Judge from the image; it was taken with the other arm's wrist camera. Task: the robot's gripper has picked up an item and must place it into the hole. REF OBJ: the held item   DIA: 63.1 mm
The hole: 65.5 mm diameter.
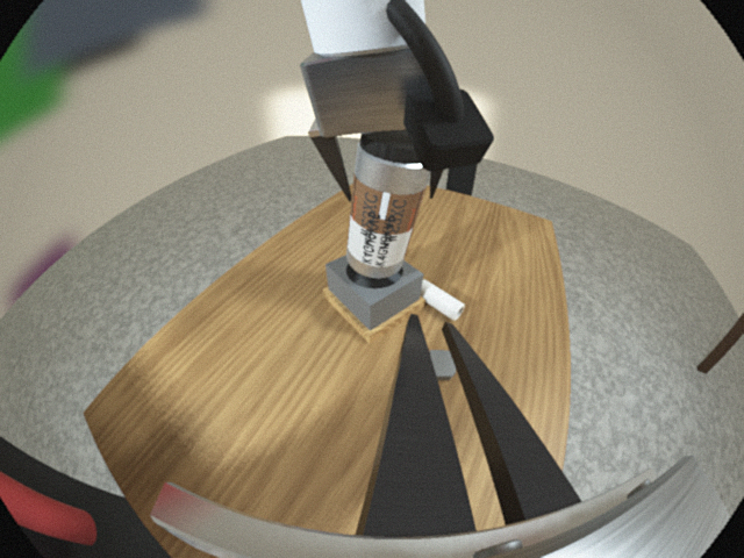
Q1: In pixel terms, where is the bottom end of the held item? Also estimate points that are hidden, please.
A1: [374, 257]
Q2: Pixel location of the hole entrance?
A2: [374, 269]
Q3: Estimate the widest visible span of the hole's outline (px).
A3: 57
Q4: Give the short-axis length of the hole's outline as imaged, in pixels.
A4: 36
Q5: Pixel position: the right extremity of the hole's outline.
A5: [403, 269]
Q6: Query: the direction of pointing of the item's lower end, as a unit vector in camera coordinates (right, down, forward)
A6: [-0.13, 0.63, 0.76]
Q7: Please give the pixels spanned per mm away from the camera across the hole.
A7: 0.5
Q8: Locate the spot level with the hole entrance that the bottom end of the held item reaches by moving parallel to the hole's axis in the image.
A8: [374, 269]
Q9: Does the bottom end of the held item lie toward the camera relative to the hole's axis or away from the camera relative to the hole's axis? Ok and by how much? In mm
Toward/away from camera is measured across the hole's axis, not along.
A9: 0.8 mm toward
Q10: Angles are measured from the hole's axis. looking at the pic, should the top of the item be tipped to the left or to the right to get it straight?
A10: left
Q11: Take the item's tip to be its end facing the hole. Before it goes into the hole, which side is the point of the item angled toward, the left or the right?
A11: It's angled toward the left.
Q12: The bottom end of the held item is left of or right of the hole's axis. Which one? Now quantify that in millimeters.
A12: 0.1 mm left
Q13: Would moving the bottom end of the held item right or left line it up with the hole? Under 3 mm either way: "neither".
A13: neither
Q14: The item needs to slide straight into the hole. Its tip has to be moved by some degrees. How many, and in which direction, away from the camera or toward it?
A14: 9 degrees, toward the camera.
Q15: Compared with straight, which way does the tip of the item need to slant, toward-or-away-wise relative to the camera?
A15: Toward the camera
